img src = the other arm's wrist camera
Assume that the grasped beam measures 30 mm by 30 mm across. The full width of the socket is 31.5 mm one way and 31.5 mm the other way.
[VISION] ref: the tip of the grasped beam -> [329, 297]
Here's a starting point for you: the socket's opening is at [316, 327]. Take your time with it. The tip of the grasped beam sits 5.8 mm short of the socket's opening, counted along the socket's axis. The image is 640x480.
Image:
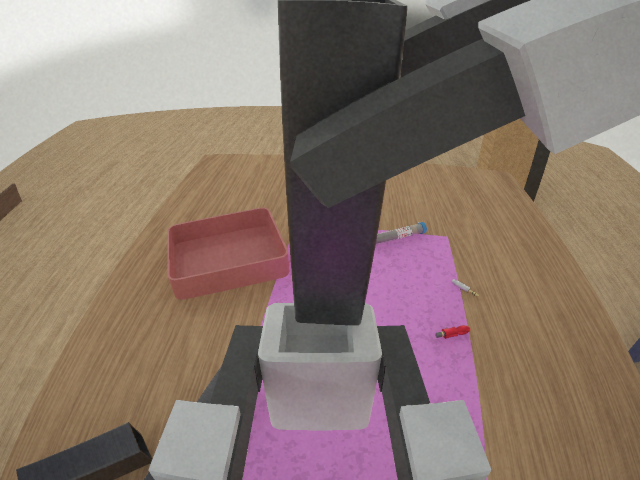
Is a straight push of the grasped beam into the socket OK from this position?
No. Swing the grasped beam's back end 16° farther from the camera, pivoting on its tip. Turn it 3° counterclockwise, as seen from its back end. Shift the grasped beam 6 mm left and 15 mm closer to the camera. Then guide it straight in.
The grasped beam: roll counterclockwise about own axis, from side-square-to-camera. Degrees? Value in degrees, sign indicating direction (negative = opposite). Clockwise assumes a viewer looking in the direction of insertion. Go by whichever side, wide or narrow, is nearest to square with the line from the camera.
0
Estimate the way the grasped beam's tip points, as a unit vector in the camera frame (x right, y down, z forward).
[-0.01, 0.72, 0.69]
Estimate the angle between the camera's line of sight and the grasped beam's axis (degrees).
37
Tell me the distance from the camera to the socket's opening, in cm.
15.6 cm
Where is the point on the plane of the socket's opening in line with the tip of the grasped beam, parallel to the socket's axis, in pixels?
[329, 307]
